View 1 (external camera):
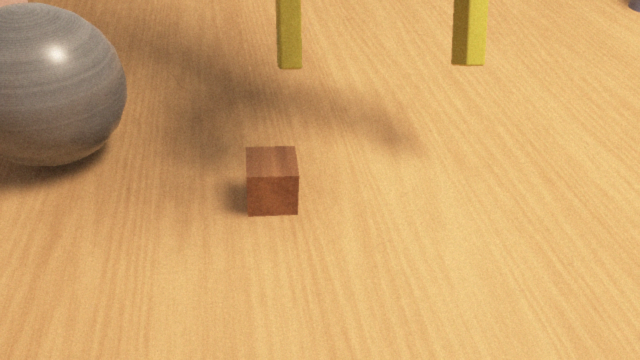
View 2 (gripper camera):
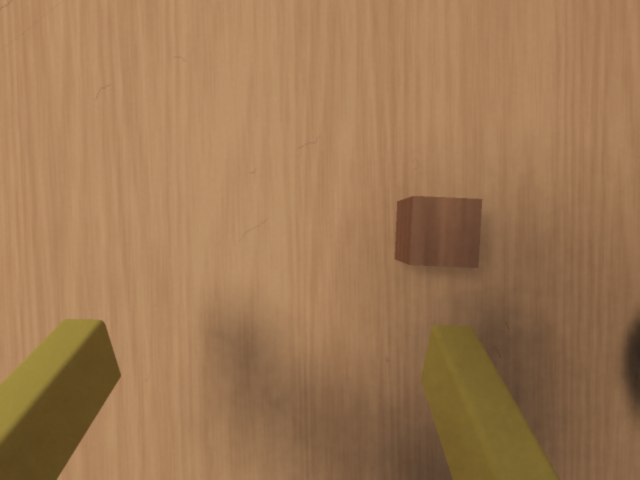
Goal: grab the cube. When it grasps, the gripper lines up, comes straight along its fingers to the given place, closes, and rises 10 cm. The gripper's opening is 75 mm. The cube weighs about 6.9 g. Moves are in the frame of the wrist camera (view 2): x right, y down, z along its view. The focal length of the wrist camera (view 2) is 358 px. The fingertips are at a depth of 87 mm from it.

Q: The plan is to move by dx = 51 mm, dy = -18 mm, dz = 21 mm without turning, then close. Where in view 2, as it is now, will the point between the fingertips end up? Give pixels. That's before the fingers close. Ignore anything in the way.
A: (451, 270)

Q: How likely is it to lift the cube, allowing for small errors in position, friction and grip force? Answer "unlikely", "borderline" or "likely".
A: unlikely
